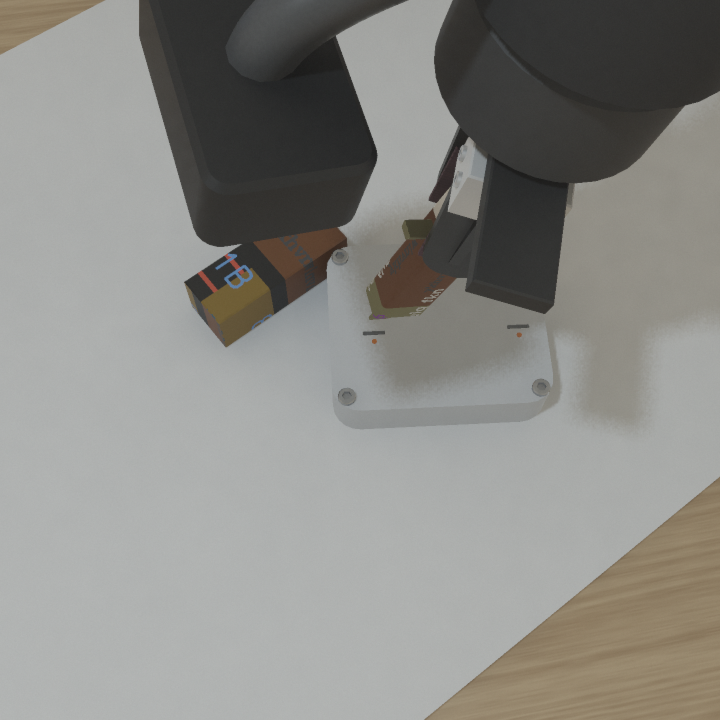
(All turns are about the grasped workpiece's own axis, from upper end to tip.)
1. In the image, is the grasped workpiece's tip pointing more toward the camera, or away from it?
away

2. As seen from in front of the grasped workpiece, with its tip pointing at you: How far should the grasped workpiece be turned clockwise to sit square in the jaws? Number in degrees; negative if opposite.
-25

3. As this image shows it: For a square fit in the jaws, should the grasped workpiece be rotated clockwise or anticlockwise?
clockwise

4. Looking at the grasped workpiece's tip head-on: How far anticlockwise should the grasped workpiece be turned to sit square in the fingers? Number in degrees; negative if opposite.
25
